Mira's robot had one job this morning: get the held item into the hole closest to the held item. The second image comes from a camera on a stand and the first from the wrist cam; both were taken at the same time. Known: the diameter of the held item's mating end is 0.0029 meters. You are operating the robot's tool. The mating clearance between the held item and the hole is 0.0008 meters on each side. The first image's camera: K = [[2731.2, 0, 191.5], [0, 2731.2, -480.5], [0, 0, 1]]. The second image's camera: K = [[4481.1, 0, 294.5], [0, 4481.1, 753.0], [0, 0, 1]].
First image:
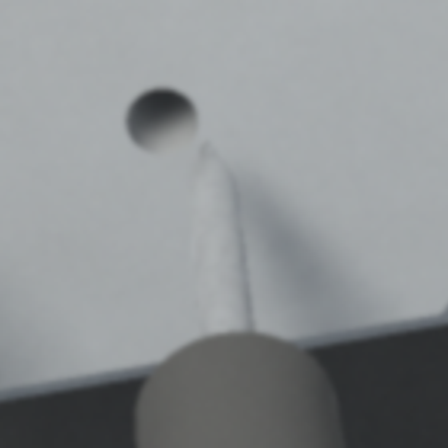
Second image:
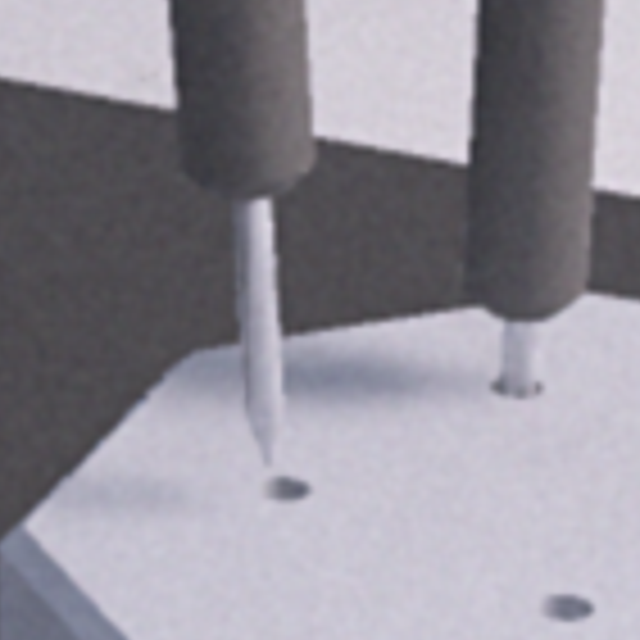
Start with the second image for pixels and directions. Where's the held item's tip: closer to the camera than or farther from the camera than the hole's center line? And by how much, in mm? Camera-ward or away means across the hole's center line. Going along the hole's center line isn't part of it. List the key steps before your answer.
The second image: tip at (268, 466), hole at (283, 489)
The first image: tip at (206, 144), hole at (162, 121)
Let g be the gap along the axis, d the offset away from the second image's camera, and s the offset to the right in the second image
s ≈ -1.2 mm
In the second image it looks 1.7 mm out along the axis: 0.9 g + 0.43 d = 1.7
In the first image it looks 2.6 mm across the axis (right is positive): -0.85 d - 0.53 s = 2.6
Solving: g = 3.0 mm, d = -2.3 mm
Final answer: 2.3 mm closer
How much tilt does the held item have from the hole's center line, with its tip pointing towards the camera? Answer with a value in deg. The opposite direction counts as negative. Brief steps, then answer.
If it were straight, the held item would be seen about 65° from end-on
It's seen about 64° from end-on
Its rear end leans 65 - 64 = 1° closer to the camera, so its tip points farther from the camera
Final answer: -1
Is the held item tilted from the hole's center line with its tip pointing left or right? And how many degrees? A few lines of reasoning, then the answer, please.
Tip at (268, 466)
30 mm back along its center line: (243, 96)
If it were straight, that would be at (280, 93)
The difference has a component of 37.7 px left
At about 13.66 px/mm, that's 37.7 / 13.66 = 2.8 mm
Its rear end leans asin(2.8 / 30) = 5° that way, so its tip points right
Final answer: 5 deg right
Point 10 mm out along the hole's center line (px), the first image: (159, 205)
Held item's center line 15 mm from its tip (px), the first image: (223, 297)
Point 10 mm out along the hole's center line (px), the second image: (288, 370)
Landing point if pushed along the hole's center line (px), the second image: (267, 501)
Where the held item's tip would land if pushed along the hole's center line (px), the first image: (206, 119)
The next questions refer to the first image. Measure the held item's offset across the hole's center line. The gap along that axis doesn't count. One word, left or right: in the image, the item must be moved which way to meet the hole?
left
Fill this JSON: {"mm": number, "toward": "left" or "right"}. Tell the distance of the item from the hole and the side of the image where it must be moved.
{"mm": 2.6, "toward": "left"}
